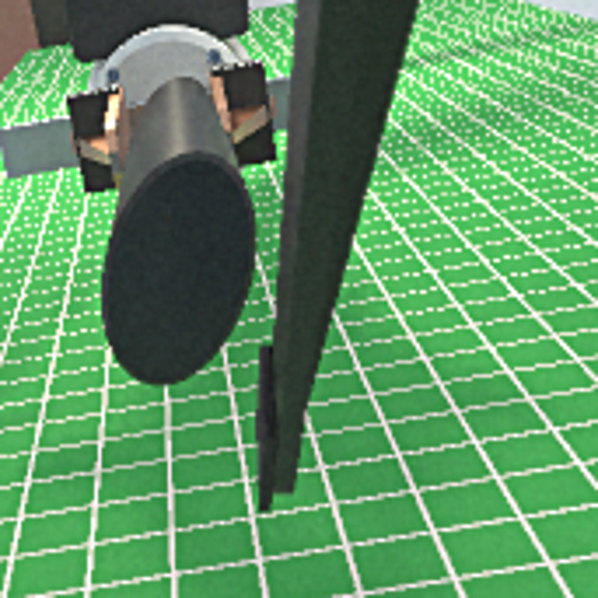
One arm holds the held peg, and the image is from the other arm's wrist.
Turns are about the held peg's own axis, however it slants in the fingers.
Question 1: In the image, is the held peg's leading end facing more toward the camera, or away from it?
Toward
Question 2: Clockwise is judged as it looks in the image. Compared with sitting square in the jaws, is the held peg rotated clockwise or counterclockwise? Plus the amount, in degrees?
Clockwise, 25°
